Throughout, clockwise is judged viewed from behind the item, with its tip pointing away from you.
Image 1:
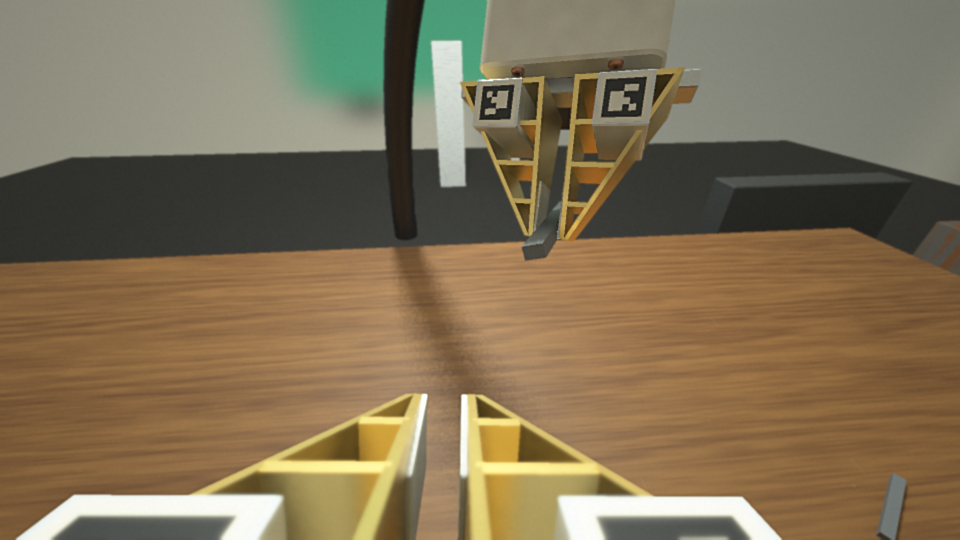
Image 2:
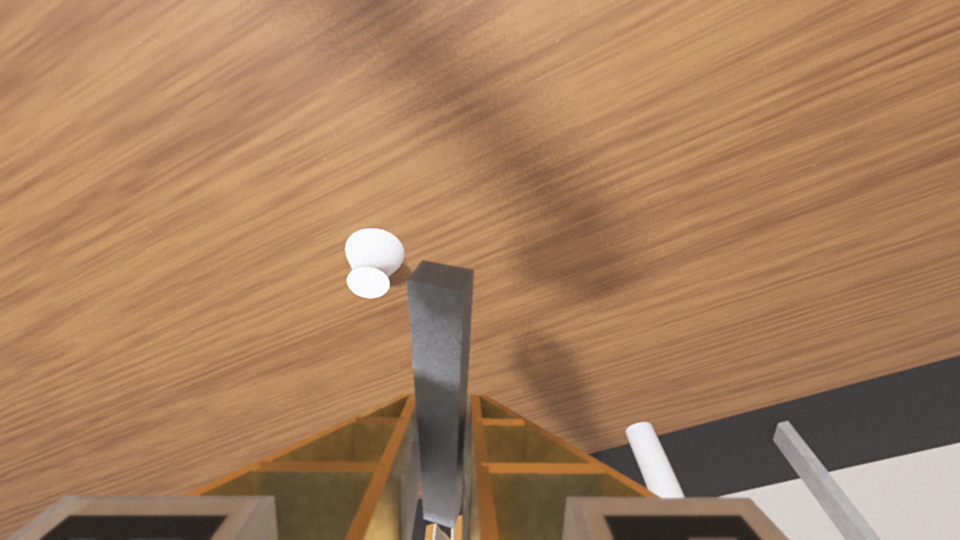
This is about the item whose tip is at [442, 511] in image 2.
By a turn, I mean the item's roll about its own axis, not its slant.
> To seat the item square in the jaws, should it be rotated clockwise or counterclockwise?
counterclockwise
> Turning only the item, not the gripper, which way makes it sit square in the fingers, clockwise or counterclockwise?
counterclockwise
